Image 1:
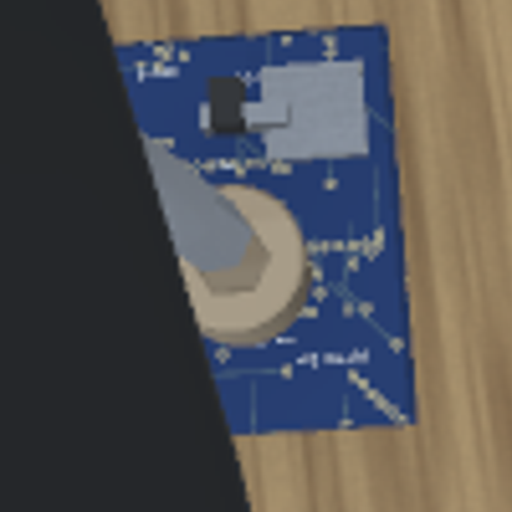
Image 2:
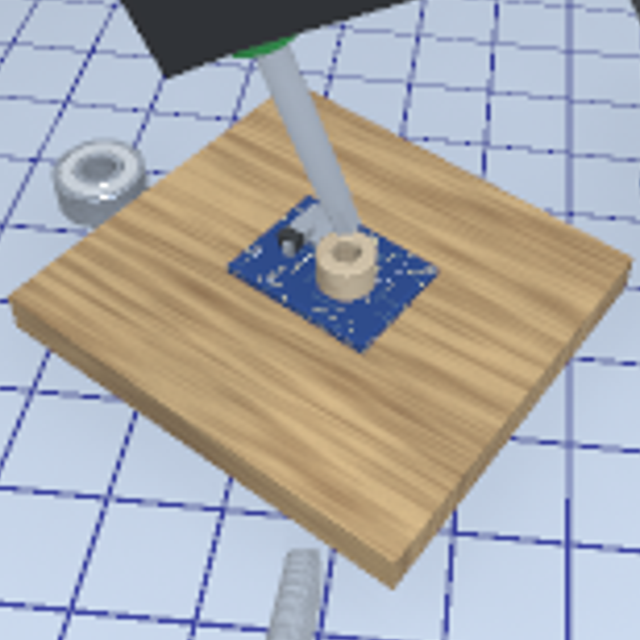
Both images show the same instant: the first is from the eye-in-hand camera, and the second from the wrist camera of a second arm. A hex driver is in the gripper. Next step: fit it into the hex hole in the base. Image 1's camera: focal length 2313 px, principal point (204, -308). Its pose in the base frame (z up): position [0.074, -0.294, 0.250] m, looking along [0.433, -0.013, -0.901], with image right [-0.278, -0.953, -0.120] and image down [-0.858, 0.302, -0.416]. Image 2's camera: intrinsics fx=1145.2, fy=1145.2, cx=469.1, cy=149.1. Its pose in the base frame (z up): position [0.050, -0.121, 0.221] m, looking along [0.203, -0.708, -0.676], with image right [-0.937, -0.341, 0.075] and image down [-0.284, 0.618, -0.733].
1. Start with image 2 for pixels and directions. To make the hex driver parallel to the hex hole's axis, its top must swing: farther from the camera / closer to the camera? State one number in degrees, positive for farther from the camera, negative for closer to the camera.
9
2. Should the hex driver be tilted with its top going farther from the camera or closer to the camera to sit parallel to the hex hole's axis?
Farther
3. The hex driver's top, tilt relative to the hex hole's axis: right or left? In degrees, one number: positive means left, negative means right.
14
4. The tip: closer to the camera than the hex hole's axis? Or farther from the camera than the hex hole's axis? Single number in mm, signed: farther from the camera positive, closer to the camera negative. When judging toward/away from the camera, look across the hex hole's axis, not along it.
-0.1
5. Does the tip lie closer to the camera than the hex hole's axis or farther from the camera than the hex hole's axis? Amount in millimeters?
Closer, 0.1 mm
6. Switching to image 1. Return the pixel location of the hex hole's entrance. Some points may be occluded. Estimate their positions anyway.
(231, 255)
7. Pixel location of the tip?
(220, 238)
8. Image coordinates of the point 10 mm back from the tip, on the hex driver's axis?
(179, 208)
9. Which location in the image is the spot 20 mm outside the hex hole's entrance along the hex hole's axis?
(207, 211)
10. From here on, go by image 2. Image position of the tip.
(346, 225)
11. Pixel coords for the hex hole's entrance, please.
(346, 250)
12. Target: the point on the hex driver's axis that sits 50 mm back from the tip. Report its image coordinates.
(284, 80)
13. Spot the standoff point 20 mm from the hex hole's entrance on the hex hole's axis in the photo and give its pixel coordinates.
(346, 189)
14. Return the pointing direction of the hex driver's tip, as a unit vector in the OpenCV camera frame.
[0.15, 0.60, 0.78]
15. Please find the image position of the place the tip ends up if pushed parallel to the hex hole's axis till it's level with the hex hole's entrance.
(346, 251)
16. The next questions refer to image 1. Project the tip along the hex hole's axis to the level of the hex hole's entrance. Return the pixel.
(231, 257)
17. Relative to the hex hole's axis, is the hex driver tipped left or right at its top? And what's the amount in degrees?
Left, 16 degrees
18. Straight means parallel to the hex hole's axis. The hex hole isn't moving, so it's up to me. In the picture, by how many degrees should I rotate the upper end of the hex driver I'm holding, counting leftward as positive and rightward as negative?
-16°
